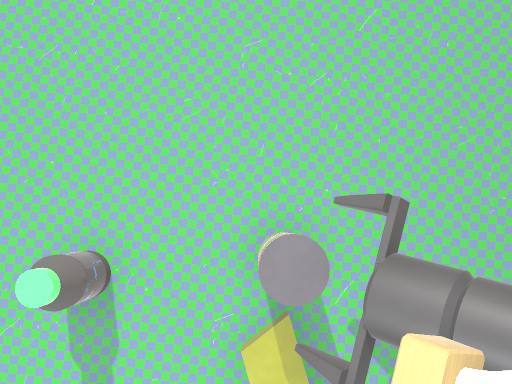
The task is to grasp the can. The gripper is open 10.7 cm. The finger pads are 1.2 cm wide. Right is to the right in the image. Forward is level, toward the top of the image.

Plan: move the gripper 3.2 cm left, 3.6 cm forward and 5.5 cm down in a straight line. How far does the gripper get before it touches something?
About 4.2 cm
